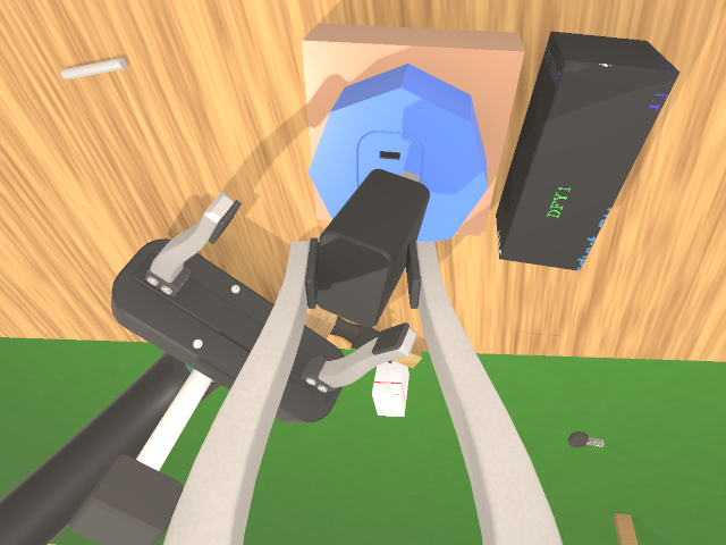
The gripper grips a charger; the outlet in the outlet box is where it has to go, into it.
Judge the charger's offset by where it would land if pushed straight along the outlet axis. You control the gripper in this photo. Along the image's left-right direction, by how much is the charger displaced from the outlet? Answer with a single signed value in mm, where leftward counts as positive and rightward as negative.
-9 mm

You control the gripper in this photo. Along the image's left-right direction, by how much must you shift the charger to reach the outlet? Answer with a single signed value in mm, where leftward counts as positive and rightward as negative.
+9 mm

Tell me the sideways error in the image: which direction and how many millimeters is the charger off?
Right, 9 mm

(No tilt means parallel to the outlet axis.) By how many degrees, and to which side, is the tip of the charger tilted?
12° to the right

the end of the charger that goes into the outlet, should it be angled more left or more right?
left

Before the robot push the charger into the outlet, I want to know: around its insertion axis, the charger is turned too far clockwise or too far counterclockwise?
Too far clockwise

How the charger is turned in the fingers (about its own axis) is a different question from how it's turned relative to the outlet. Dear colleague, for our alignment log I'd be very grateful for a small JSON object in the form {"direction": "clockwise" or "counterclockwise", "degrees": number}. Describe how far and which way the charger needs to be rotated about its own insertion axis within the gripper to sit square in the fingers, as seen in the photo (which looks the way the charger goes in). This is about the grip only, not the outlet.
{"direction": "counterclockwise", "degrees": 9}

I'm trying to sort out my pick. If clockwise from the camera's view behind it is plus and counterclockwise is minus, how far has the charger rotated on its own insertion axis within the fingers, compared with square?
9°

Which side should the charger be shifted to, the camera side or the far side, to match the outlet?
The camera side, 1 mm.

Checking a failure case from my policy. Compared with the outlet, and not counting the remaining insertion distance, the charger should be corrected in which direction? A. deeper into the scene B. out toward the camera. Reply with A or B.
B
